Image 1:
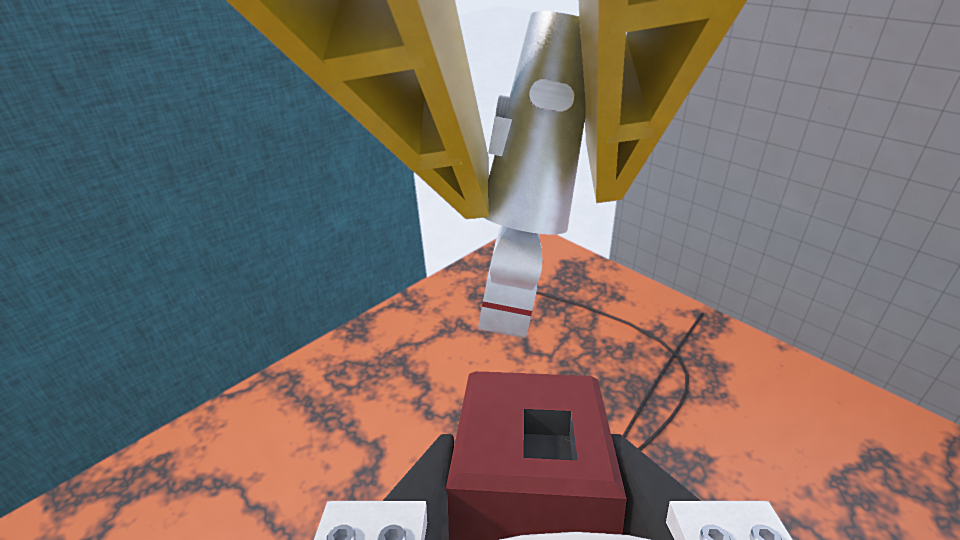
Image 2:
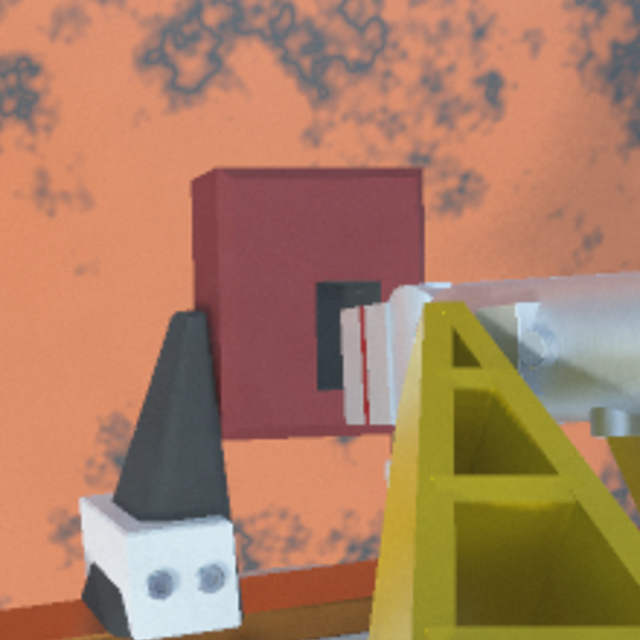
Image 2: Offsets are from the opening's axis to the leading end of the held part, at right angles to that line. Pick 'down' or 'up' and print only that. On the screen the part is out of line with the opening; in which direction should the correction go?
up
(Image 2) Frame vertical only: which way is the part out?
Toward the bottom
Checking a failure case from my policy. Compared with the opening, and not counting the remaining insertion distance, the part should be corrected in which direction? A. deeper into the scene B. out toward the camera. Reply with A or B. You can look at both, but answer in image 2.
A
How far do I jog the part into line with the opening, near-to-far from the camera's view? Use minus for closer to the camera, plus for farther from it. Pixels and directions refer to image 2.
+10.5 mm
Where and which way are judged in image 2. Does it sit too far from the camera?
No.
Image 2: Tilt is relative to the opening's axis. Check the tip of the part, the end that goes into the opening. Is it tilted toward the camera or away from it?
Toward the camera
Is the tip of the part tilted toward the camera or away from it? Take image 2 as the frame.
toward
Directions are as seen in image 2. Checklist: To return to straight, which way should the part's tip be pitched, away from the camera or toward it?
The tip should be pitched 10° away from the camera.
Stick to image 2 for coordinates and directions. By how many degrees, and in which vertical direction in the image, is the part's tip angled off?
3° down
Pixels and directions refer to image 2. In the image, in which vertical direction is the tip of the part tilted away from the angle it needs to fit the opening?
Down
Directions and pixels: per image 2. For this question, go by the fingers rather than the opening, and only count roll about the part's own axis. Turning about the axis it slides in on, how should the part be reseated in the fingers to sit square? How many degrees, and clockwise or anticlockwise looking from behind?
2 degrees clockwise
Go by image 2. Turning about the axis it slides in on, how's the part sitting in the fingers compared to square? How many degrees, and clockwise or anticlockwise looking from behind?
2 degrees anticlockwise
